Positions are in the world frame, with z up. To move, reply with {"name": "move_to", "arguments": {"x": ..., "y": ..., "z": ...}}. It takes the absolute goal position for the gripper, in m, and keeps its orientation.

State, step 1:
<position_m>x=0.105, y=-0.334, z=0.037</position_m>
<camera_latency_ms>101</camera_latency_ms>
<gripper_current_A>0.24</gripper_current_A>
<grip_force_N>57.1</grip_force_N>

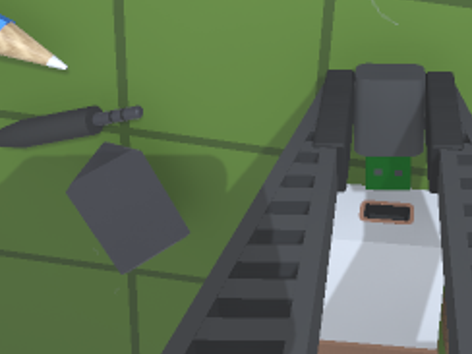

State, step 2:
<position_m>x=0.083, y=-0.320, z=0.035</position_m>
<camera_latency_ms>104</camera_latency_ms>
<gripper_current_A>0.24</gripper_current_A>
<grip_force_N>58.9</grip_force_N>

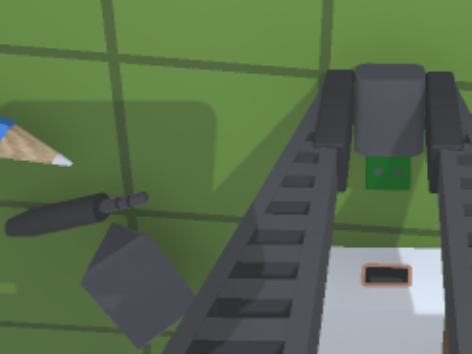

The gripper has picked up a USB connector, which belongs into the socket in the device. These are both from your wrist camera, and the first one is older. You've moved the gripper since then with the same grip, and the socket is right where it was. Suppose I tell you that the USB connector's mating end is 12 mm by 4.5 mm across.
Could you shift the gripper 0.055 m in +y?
{"name": "move_to", "arguments": {"x": 0.083, "y": -0.265, "z": 0.035}}

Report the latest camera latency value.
104 ms
